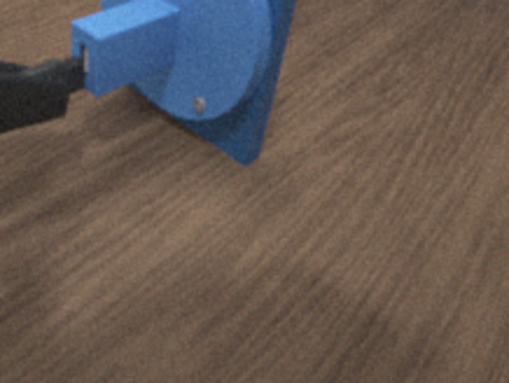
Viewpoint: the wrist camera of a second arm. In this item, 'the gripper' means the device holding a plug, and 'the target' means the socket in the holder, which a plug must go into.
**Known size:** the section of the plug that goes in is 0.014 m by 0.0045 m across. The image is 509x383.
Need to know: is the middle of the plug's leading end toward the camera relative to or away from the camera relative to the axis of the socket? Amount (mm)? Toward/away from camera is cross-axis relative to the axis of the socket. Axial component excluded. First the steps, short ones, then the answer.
Tip at [81, 72], socket at [83, 60]
Gap along the axis ≈ 2.0 mm
Pushed straight in, it lands at [85, 71]
Its miss has a component of 2.9 px away from the camera
Scale that way ≈ 1.29 px/mm
Offset = 2.9 / 1.29 = 2.2 mm
Final answer: 2.2 mm away
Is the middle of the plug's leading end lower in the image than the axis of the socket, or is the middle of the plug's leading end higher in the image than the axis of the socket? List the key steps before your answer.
Tip at [81, 72], socket at [83, 60]
Gap along the axis ≈ 2.0 mm
Pushed straight in, it lands at [85, 71]
Its miss has a component of 10.5 px down in the image
Scale that way ≈ 2.52 px/mm
Offset = 10.5 / 2.52 = 4.2 mm
Final answer: lower
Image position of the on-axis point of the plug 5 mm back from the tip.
[70, 76]
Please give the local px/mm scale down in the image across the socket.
2.5
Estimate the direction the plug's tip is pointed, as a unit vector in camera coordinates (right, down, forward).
[0.76, -0.38, 0.53]
